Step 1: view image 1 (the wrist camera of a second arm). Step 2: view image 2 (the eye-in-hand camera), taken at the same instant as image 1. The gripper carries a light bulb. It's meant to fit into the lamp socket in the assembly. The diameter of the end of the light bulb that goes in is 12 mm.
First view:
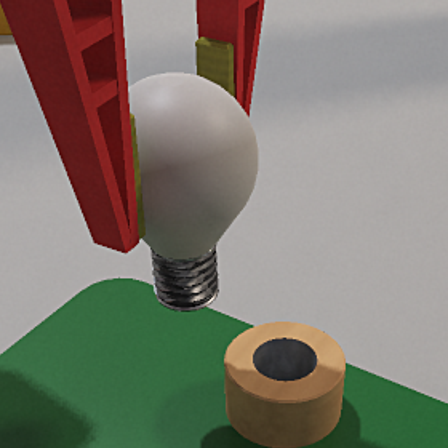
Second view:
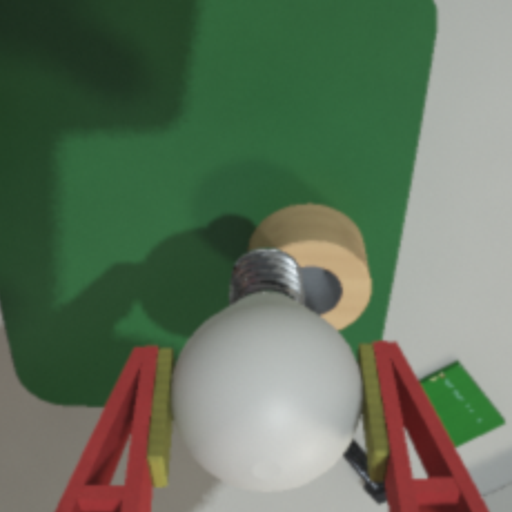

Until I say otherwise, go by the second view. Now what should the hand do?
Shift the light bulb 7.5 mm right and 17.0 mm to the far side. Then slide it straight in.
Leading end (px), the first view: (186, 293)
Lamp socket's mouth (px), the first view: (284, 359)
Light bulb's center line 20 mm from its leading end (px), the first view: (179, 199)
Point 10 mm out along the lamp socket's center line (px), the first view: (286, 319)
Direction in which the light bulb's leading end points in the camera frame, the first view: [0.01, 0.72, 0.70]
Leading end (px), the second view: (266, 274)
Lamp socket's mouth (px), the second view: (309, 292)
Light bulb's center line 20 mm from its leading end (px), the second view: (266, 358)
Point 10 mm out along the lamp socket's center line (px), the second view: (312, 326)
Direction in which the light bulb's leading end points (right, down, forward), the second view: [0.00, -0.71, 0.71]
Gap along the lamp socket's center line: 15.7 mm
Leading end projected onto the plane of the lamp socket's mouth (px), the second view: (265, 221)
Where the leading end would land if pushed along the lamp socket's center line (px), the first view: (191, 356)

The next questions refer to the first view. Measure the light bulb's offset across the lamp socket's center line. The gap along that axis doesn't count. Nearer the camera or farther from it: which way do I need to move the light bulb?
Nearer the camera.

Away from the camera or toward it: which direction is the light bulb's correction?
Toward the camera.
